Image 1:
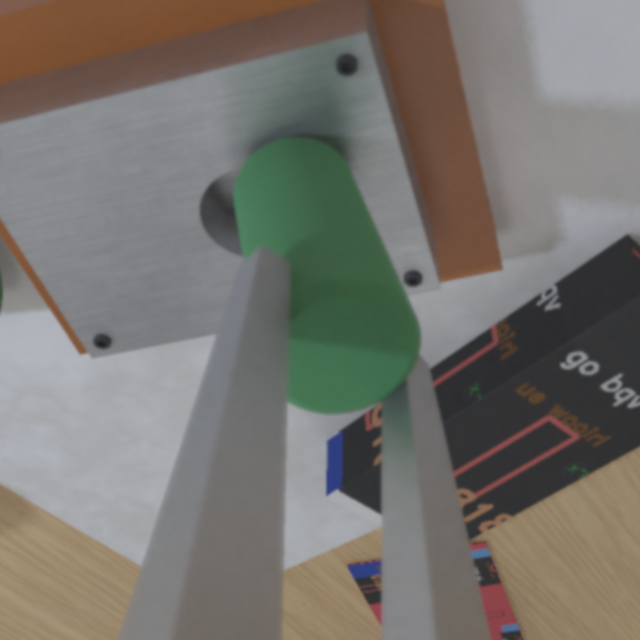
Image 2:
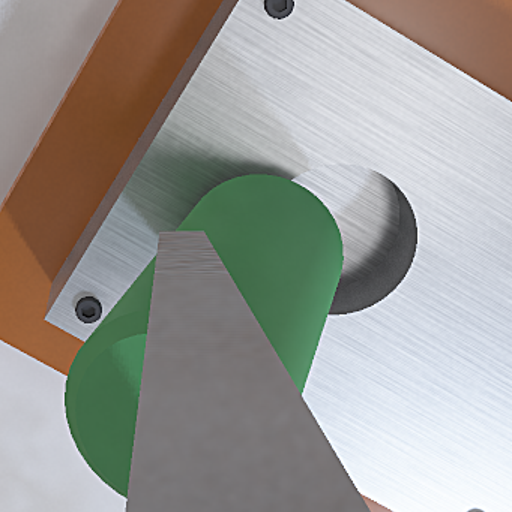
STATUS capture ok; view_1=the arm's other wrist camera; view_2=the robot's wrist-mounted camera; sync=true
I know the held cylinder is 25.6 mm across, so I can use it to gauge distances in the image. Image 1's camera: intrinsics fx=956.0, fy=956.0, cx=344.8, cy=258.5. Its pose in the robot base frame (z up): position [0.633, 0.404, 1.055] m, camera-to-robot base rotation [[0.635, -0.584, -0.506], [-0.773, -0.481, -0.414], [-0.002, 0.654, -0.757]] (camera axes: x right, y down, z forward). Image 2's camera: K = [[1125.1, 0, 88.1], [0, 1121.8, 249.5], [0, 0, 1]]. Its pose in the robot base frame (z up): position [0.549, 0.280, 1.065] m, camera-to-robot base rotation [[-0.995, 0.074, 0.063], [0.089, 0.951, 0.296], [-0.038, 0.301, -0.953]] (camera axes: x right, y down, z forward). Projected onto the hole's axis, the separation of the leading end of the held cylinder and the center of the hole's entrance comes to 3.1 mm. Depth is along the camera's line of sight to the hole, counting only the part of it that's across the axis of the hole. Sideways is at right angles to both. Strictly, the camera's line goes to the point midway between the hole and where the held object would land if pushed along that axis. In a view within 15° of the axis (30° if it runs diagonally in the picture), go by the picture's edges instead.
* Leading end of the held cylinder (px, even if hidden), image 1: [293, 190]
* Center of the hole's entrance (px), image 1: [257, 214]
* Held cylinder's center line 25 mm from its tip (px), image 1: [310, 244]
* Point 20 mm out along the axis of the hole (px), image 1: [251, 275]
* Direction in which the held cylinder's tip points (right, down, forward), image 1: [-0.17, -0.47, 0.87]
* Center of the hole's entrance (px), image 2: [337, 241]
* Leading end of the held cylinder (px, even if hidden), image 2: [263, 248]
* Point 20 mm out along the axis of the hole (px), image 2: [361, 281]
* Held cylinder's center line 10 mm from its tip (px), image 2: [252, 268]
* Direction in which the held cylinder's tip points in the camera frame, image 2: [0.31, -0.31, 0.90]
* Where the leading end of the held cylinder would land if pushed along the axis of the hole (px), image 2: [261, 242]
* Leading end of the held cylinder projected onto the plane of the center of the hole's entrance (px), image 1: [294, 181]

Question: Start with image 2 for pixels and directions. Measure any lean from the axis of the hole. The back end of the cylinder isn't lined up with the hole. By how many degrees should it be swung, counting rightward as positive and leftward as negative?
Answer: +15°

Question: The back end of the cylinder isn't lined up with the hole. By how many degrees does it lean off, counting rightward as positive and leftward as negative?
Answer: -15°

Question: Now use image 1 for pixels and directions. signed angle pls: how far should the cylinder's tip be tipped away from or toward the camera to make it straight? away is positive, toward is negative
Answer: -13°
